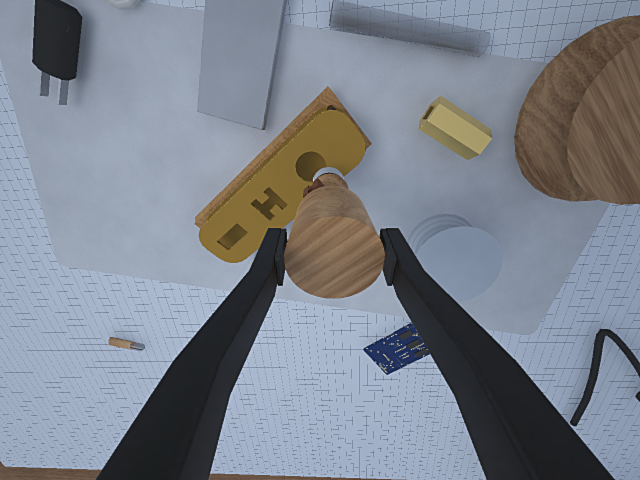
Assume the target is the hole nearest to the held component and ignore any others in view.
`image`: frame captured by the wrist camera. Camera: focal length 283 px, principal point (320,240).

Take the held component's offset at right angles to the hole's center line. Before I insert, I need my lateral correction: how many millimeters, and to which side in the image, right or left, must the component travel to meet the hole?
9.6 mm, left
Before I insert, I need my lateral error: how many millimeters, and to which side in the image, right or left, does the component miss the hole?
9.6 mm, right
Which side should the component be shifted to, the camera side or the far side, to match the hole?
The camera side, 8.6 mm.
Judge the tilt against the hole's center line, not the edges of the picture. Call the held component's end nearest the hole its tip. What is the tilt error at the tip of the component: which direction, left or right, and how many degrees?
Right, 3.6°
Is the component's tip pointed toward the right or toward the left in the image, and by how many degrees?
Toward the right, 3.6°
